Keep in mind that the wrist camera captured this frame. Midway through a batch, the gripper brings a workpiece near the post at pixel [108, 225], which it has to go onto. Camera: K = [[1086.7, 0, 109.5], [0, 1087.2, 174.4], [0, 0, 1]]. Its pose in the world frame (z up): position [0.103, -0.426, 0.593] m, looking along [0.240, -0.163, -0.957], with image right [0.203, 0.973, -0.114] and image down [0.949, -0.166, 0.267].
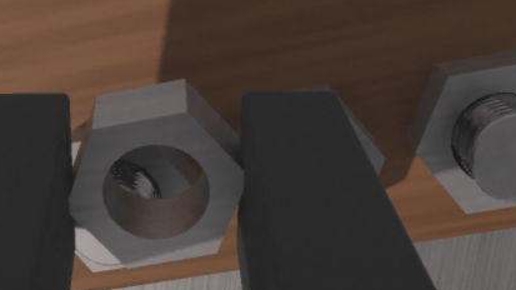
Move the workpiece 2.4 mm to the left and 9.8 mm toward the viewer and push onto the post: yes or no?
No. That move goes the wrong way. Tilt the workpiece's rear end 7.7° to the left and 9.9° toward the viewer, pivoting on its leading end. Move the workpiece 2.4 mm to the left and 9.8 mm away from the viewer. Then guide it straight on.

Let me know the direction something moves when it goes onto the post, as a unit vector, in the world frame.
[0.00, 0.00, -1.00]

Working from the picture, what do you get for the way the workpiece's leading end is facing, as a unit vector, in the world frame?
[-0.21, -0.03, -0.98]

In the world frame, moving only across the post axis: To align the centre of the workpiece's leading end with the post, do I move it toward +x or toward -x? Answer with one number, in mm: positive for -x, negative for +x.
-7.4

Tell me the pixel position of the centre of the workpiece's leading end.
[156, 155]

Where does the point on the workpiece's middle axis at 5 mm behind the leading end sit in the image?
[156, 176]

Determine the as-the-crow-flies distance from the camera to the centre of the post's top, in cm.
12.0 cm

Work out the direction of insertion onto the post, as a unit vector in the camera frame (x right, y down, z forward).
[0.11, -0.27, 0.96]

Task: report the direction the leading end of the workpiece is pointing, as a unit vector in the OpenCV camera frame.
[0.04, -0.46, 0.89]

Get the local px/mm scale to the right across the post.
9.1

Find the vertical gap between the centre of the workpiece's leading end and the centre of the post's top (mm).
1.9 mm

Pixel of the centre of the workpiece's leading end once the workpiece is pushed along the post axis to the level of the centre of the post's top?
[157, 150]

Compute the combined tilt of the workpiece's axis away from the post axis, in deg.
12.5°
